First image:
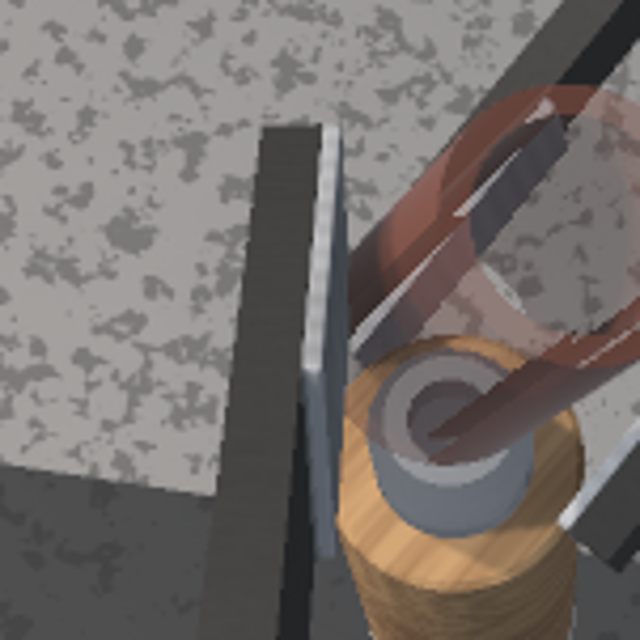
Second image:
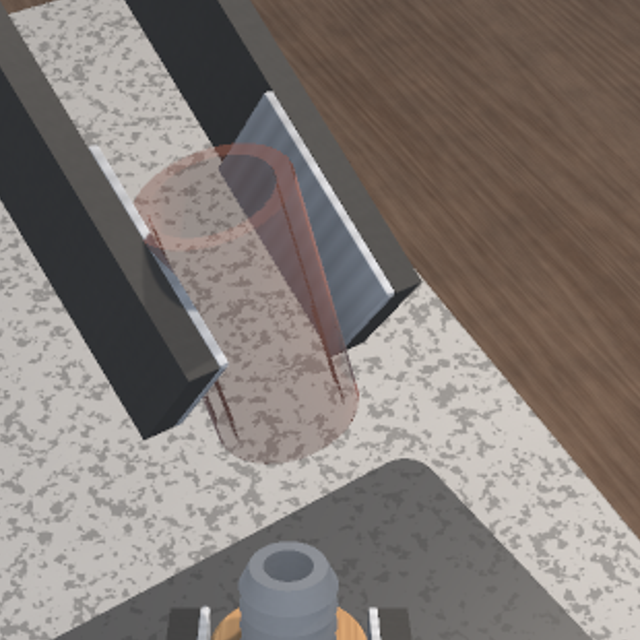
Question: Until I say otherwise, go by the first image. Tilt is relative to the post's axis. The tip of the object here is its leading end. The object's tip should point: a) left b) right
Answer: b

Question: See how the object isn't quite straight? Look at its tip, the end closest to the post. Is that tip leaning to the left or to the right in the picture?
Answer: Left

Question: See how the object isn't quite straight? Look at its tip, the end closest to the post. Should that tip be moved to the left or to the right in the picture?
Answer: Right
